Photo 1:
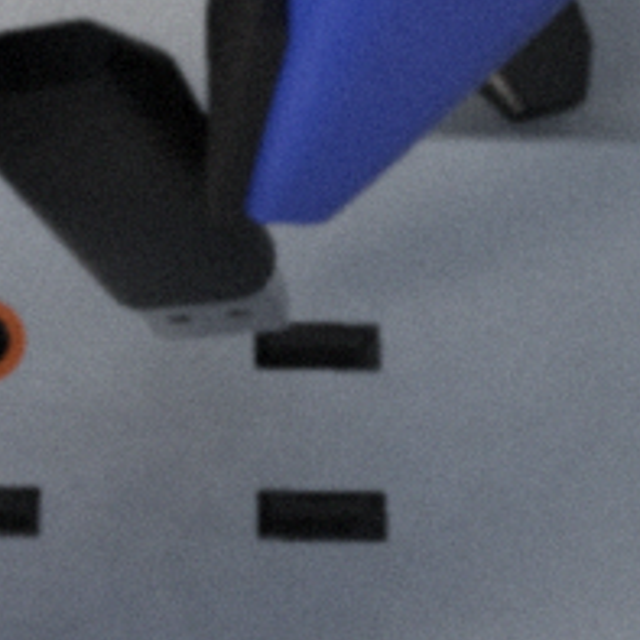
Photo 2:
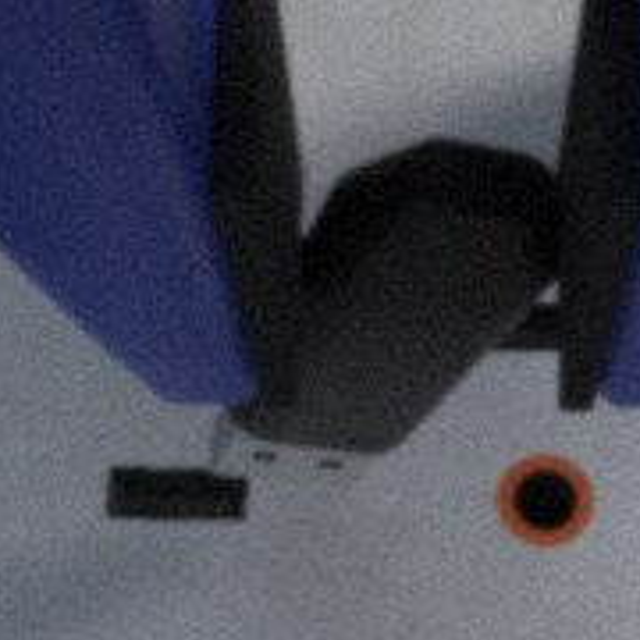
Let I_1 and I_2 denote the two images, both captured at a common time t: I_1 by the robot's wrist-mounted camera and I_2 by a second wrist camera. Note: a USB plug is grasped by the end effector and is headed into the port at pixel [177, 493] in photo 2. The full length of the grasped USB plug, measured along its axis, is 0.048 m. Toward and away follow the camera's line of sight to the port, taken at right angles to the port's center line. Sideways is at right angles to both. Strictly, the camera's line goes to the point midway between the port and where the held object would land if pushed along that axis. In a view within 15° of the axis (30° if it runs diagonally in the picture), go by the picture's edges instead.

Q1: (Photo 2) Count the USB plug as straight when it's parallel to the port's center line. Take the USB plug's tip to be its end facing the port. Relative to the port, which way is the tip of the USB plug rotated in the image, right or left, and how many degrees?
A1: Left, 16.9 degrees
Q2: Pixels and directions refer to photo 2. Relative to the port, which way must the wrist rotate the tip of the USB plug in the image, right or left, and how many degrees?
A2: Right, 16.9 degrees
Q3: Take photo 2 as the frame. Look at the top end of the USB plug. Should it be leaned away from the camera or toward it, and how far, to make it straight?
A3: Away from the camera, 7.6 degrees
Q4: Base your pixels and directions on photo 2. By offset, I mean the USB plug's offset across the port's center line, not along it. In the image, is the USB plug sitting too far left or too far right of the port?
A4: Right
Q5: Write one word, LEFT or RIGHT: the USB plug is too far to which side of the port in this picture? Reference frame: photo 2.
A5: RIGHT
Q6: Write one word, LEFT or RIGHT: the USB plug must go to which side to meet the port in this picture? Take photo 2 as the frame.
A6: LEFT
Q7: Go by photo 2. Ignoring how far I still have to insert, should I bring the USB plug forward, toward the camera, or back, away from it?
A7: I should bring it back.
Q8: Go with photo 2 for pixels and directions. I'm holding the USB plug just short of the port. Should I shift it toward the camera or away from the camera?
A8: I should shift it away from the camera.
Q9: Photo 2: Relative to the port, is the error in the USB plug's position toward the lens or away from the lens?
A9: Toward the lens
